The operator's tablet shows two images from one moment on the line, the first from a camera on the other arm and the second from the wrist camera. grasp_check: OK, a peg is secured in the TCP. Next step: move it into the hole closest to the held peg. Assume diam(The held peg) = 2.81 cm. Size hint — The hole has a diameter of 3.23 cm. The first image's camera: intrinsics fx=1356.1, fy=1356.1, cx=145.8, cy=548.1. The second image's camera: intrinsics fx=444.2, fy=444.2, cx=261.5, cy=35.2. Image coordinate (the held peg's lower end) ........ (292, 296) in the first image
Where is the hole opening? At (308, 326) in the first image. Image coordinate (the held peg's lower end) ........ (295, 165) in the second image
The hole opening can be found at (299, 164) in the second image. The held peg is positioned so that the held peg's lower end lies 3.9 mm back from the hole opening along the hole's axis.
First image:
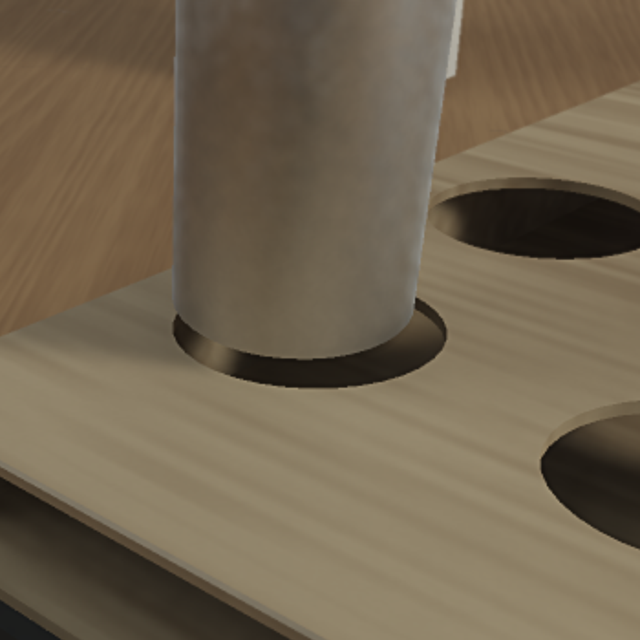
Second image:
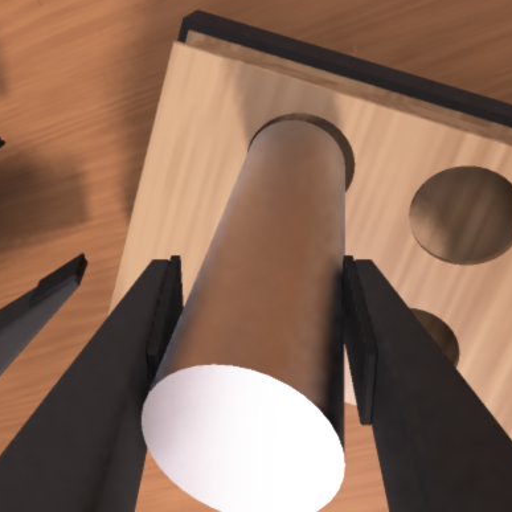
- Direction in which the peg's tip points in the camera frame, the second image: [0.18, -0.26, 0.95]
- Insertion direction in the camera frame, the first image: [0.02, 0.83, 0.56]

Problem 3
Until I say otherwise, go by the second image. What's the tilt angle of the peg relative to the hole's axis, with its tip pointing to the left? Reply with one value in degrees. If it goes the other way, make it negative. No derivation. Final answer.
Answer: -4

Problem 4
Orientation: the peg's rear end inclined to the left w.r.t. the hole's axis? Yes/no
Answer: Yes
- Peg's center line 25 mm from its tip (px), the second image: (284, 222)
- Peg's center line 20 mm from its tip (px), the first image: (305, 129)
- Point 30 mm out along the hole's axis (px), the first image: (321, 65)

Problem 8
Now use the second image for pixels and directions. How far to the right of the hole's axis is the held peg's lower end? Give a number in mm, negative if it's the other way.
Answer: -1.3

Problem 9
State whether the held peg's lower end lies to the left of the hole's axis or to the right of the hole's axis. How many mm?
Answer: Left, 1.3 mm
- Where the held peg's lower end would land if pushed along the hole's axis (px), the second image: (295, 158)
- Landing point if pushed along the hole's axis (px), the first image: (291, 327)

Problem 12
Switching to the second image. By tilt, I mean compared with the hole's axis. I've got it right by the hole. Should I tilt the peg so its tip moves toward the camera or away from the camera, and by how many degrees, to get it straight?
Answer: Tip away from the camera, 4°

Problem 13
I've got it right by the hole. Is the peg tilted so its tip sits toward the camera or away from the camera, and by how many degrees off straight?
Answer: Tip toward the camera, 4°

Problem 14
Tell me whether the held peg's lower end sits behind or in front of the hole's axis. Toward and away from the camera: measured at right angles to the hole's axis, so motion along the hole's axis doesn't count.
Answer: In front

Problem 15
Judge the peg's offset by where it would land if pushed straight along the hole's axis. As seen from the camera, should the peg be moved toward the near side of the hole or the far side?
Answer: far
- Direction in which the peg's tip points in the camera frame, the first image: [0.00, 0.78, 0.63]
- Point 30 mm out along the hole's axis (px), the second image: (296, 226)
